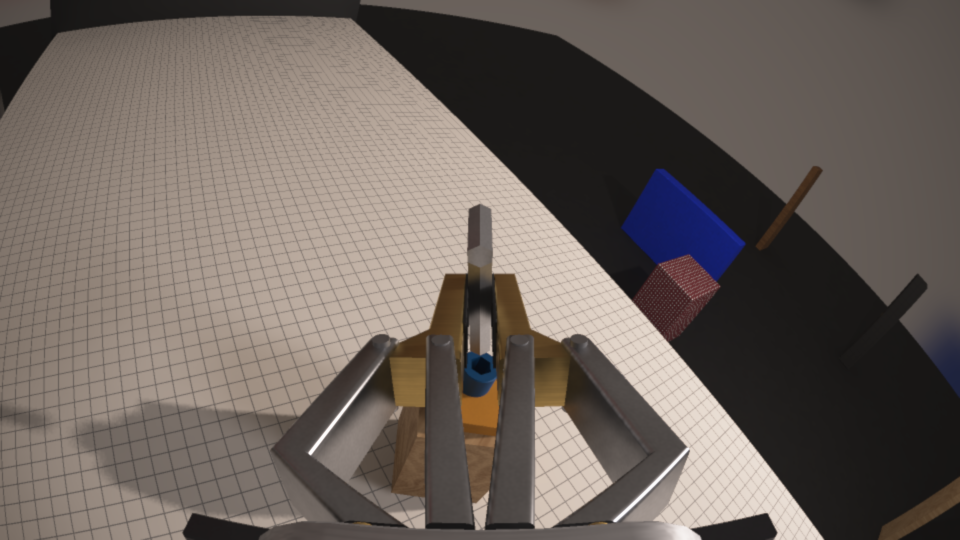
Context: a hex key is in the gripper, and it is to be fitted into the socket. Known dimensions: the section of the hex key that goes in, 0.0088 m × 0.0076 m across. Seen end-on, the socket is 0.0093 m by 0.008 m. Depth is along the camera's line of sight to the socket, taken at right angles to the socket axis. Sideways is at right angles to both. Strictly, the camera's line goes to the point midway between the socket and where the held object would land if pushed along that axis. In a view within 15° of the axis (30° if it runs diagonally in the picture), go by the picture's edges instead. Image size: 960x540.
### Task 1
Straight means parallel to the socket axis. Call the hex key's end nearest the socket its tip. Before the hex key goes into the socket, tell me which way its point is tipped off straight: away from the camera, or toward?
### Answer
Away
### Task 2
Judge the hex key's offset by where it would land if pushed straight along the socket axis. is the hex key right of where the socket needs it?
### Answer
no
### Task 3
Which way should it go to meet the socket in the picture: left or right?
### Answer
Right
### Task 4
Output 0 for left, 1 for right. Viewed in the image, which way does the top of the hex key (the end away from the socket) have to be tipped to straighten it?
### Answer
1
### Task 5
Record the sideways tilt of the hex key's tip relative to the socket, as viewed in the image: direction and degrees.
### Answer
Right, 16°
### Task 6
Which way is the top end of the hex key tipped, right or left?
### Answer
It's tipped left.
